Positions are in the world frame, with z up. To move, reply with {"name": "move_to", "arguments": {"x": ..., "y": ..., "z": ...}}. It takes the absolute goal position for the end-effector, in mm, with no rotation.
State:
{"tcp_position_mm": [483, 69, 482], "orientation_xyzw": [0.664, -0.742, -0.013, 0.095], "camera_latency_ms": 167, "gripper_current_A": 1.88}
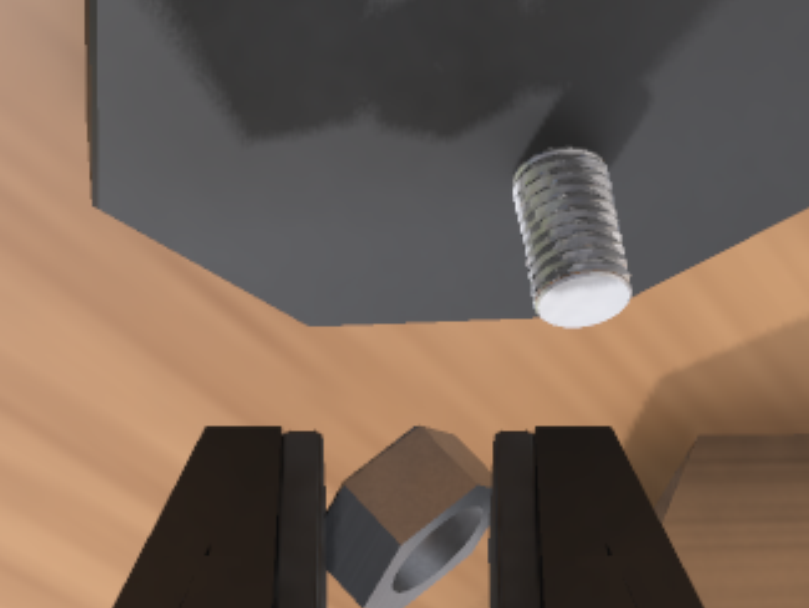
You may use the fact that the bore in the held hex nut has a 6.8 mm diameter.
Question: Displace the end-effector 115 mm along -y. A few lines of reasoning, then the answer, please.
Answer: Now at [483, 69, 482]
Move by [0, -115, 0]
x: 483 + 0 = 483
y: 69 - 115 = -46
z: 482 + 0 = 482
Final answer: {"name": "move_to", "arguments": {"x": 483, "y": -46, "z": 482}}
